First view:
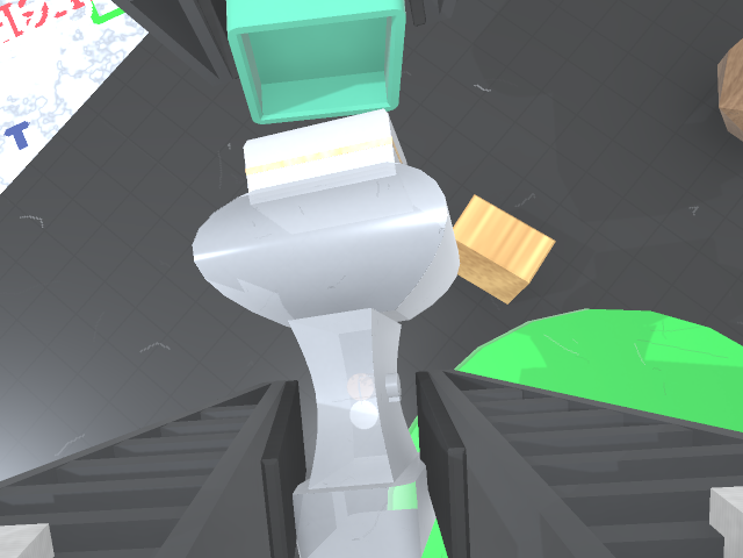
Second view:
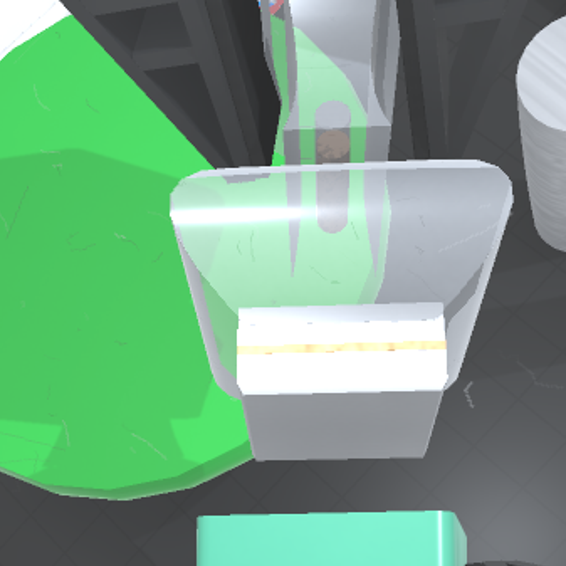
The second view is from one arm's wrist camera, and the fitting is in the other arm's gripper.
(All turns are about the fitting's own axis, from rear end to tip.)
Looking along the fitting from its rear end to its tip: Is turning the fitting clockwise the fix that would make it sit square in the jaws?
yes
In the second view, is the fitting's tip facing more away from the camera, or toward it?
toward
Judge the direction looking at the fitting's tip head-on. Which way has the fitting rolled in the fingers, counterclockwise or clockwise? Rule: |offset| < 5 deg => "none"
clockwise
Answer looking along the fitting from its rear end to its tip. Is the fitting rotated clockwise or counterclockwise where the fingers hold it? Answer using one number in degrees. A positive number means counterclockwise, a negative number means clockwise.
+11
